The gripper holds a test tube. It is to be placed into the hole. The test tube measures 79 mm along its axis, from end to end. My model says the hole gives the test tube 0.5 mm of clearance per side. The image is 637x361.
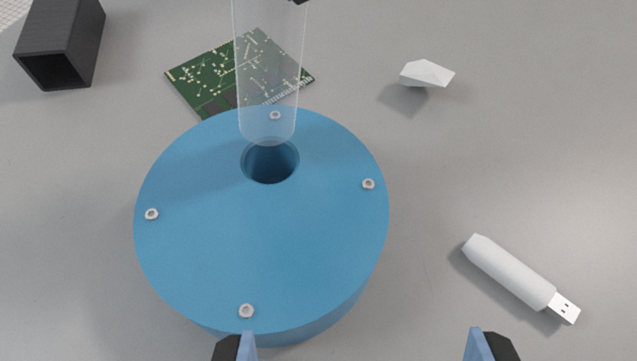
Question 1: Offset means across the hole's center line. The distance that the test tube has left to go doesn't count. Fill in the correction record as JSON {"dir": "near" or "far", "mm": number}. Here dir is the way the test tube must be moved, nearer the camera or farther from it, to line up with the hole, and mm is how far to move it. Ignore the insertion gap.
{"dir": "near", "mm": 5.9}

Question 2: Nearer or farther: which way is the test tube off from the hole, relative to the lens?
Farther

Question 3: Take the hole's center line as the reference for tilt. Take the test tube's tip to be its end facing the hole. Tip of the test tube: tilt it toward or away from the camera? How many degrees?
Away, 3.4°

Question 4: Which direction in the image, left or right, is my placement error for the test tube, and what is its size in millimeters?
Right, 1.2 mm

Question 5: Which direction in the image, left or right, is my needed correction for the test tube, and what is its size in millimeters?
Left, 1.2 mm

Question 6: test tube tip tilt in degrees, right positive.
-7.4

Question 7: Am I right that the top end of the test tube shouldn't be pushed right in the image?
Yes

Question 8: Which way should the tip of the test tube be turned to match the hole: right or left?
Right
